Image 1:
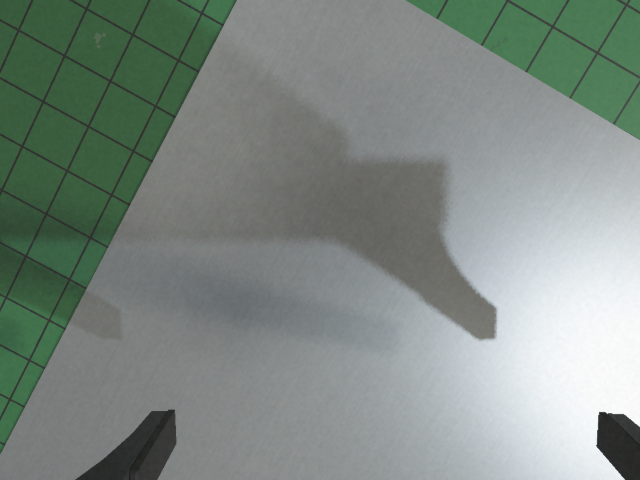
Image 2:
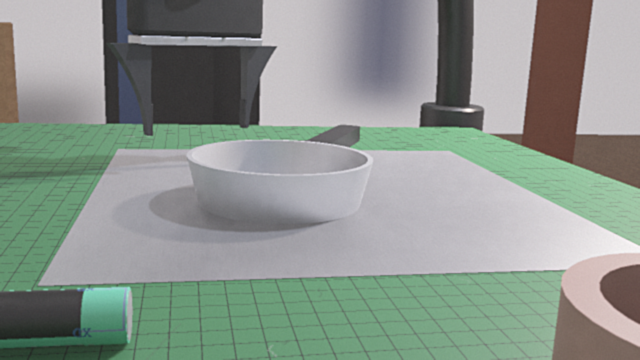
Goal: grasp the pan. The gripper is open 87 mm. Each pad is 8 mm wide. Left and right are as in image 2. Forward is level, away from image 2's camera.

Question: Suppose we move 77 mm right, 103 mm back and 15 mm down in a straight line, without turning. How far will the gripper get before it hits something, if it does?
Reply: About 73 mm
